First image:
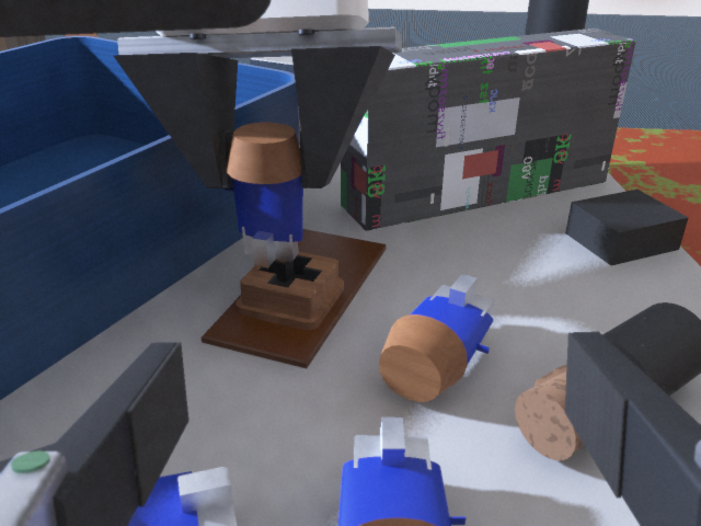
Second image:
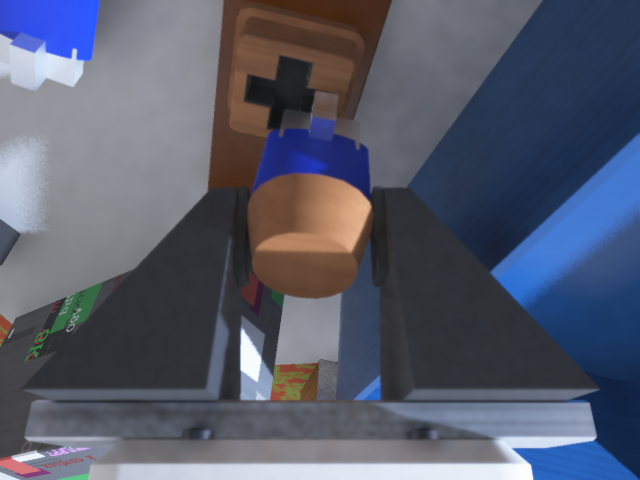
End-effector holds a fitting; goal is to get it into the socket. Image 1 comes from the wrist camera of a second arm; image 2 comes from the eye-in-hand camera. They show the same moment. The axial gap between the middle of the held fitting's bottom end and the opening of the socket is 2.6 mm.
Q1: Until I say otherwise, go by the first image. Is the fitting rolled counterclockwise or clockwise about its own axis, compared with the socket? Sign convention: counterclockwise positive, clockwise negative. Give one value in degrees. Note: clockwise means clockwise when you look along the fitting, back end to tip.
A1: 3
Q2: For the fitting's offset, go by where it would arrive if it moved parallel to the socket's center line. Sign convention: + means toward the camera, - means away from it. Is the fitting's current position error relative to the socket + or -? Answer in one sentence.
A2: The error is -.
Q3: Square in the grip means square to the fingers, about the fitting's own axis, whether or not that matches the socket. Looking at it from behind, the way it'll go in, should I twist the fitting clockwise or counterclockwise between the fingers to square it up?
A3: counterclockwise
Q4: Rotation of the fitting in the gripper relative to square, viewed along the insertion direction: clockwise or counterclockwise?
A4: Clockwise
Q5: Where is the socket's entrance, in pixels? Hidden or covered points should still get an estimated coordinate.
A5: (290, 270)
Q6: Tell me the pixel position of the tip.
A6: (271, 254)
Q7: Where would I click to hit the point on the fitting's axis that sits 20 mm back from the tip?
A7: (268, 203)
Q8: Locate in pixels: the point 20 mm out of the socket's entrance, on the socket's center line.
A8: (288, 218)
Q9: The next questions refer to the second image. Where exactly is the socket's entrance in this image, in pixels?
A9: (288, 97)
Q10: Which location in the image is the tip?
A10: (320, 123)
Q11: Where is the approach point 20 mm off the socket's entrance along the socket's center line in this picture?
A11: (278, 150)
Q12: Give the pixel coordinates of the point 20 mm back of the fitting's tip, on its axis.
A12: (314, 178)
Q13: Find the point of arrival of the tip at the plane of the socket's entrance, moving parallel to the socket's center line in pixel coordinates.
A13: (321, 117)
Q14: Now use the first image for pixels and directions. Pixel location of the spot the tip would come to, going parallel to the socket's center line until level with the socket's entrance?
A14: (271, 260)
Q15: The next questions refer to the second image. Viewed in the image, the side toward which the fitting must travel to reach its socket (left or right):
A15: Left
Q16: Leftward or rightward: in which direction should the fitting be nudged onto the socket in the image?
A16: Leftward
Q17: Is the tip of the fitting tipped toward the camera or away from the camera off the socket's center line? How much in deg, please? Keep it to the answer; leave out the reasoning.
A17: 0°
